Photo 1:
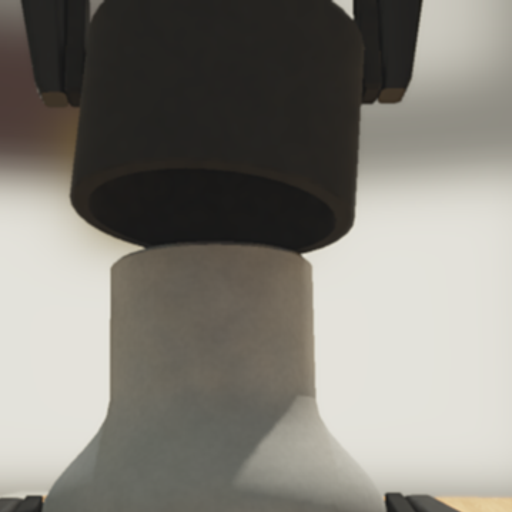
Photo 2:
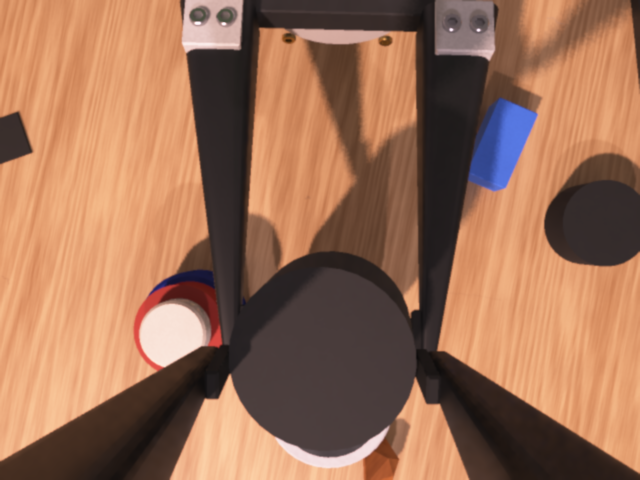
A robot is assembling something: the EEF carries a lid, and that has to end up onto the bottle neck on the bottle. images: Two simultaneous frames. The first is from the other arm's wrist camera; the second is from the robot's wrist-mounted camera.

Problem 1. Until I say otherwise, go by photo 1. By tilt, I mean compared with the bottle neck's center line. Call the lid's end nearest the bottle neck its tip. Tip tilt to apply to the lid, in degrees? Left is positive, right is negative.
-5°
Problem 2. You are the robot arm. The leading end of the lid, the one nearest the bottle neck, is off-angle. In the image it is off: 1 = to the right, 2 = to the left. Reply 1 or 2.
2
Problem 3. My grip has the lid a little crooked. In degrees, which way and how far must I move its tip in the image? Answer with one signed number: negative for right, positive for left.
-5°
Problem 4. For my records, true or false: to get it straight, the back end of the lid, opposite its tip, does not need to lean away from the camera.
True
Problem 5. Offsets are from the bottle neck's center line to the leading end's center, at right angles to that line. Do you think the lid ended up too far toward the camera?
Yes
